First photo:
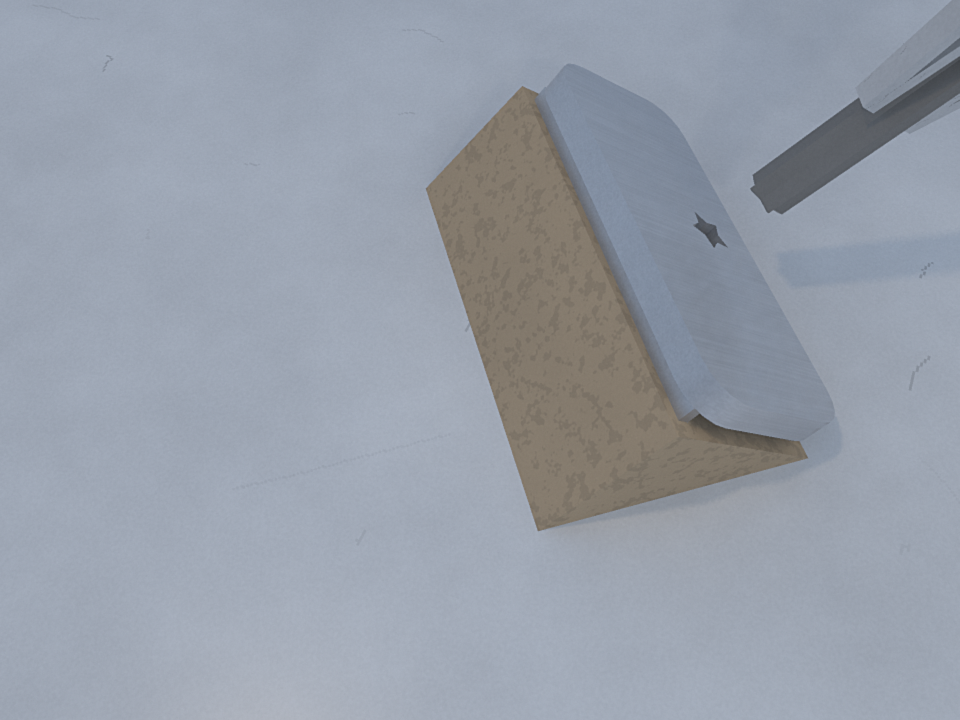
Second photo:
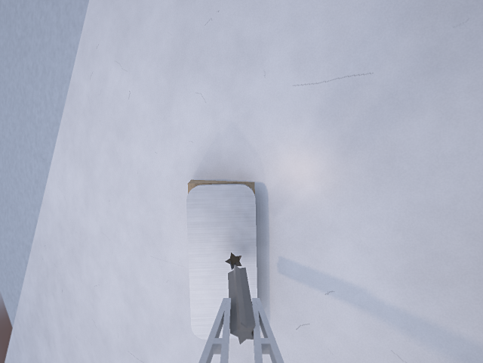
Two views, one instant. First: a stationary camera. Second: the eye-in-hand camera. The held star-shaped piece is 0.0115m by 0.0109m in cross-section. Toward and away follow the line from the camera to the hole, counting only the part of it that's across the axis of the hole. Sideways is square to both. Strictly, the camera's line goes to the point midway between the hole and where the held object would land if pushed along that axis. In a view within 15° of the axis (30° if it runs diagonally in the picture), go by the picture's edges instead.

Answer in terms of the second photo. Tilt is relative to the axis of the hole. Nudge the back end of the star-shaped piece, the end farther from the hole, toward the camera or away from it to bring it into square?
Toward the camera

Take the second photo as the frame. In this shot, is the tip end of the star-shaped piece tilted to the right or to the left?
It's tilted to the left.

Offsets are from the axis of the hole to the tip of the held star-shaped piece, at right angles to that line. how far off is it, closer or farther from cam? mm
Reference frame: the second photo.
farther, 1.8 mm

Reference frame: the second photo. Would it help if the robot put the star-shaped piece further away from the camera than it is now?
No

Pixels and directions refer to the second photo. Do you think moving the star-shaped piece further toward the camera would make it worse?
No

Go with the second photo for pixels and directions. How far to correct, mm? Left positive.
1.9 mm

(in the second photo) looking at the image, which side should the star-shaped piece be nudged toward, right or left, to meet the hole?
left

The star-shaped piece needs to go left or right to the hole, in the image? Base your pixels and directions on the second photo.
Left
